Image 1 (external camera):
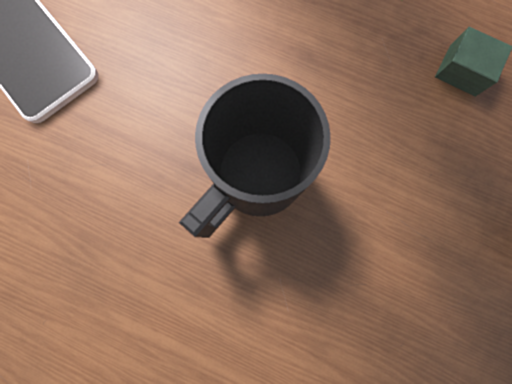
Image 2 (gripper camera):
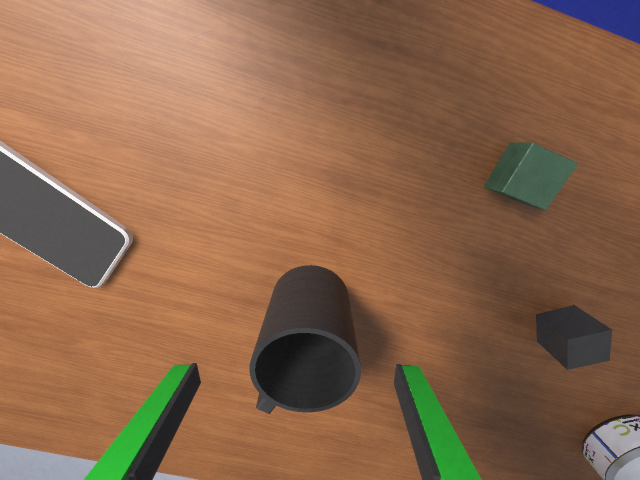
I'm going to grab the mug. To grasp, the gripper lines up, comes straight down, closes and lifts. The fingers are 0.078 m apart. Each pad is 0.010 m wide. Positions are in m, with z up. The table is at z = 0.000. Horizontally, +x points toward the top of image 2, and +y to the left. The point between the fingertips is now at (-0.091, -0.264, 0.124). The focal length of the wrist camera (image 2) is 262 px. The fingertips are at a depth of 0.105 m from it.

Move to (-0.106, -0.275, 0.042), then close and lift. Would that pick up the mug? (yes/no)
no
